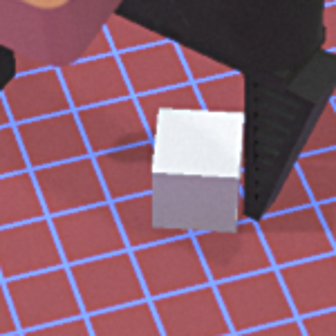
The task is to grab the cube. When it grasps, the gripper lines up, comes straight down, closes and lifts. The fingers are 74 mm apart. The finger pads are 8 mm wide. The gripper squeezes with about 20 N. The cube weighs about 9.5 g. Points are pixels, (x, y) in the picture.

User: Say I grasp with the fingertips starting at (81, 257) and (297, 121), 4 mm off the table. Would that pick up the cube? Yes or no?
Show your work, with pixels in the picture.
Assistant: Way in: clear.
The fingers overlap it by 18 mm from their tips.
Width at the pads: 30 mm
Once gripped, the pads press on it head-on.
Weight: about 9.5 g
Center of mass: (197, 170), 1 mm horizontally from the middle of where it's gripped
The pads can hold that.
Answer: Yes
